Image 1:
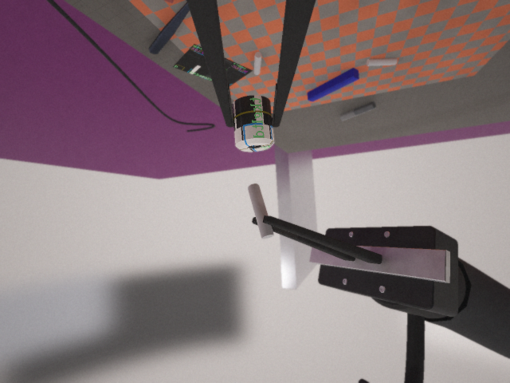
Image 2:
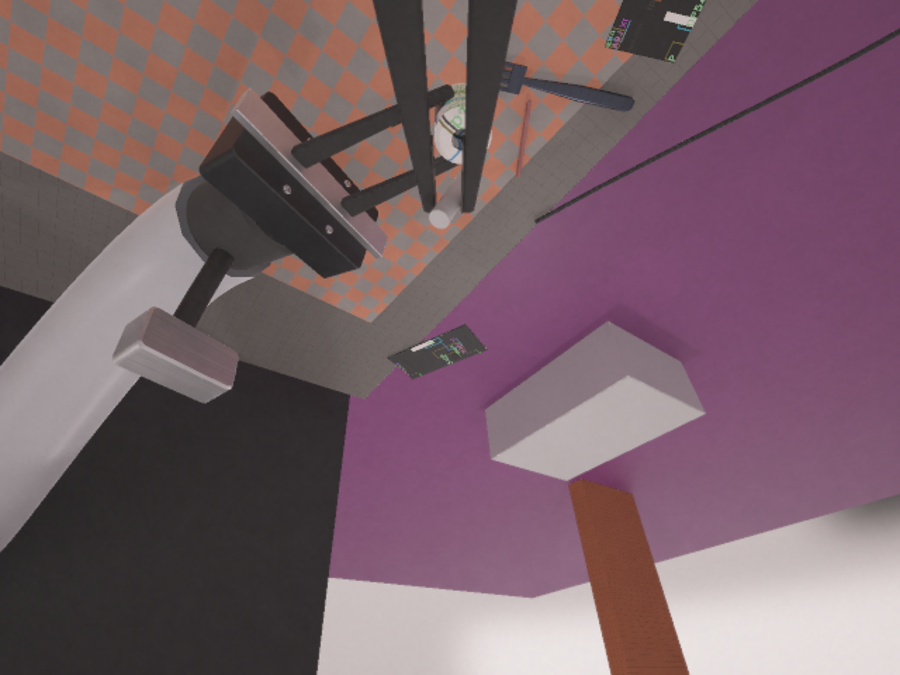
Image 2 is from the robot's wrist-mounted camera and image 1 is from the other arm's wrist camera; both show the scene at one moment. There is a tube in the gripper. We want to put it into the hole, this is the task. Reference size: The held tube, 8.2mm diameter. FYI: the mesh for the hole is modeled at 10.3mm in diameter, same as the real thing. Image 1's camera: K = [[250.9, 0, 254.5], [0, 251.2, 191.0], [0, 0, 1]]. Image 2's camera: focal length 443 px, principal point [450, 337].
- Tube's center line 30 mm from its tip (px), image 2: [444, 210]
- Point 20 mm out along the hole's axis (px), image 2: [463, 160]
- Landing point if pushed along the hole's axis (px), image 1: [249, 147]
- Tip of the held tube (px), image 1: [253, 186]
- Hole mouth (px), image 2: [462, 140]
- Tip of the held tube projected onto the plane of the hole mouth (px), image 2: [466, 146]
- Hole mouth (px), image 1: [254, 147]
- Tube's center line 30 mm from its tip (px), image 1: [265, 227]

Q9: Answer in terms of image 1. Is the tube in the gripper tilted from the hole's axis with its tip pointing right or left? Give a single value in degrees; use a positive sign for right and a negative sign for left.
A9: -10

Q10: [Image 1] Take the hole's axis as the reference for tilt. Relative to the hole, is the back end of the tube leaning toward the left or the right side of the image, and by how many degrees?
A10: Toward the right side, 10 degrees
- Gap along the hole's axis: 26.9 mm

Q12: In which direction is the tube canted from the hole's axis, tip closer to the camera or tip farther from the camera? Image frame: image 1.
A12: Farther

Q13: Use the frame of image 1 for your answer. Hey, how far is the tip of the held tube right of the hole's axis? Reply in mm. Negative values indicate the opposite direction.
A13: -3.6
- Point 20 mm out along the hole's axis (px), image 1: [257, 175]
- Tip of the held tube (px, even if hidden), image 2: [468, 174]
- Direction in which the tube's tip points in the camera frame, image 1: [-0.26, -0.88, 0.40]

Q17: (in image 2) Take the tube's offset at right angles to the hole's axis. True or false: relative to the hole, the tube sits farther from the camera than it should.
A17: True

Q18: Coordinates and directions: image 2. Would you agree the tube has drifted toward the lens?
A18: No

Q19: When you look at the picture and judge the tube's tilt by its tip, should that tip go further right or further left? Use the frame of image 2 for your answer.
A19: The tip should go further left.

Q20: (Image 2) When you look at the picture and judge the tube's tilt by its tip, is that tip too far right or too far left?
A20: The tip is too far right.
